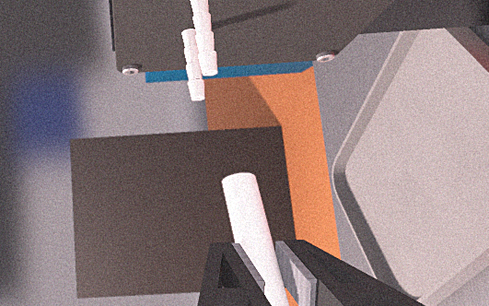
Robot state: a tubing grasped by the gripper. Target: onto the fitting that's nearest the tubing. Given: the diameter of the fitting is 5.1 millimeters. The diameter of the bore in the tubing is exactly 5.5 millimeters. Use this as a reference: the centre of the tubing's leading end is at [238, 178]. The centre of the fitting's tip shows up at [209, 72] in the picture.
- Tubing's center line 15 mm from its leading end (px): [252, 237]
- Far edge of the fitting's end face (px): [210, 75]
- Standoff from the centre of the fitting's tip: 28 mm
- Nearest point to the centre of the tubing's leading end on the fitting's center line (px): [225, 177]
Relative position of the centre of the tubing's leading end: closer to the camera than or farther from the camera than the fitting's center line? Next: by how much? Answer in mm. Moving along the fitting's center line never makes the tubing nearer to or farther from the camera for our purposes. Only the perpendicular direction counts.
4 mm farther
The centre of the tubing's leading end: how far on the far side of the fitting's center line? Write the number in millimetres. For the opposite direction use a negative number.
4
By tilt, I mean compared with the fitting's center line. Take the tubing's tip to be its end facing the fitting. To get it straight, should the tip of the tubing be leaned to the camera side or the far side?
Lean it 11° to the camera side.
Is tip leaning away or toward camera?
away
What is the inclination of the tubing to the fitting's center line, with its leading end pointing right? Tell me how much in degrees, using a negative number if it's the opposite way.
-4
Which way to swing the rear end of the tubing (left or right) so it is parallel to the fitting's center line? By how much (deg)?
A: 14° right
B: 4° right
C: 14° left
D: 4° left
D
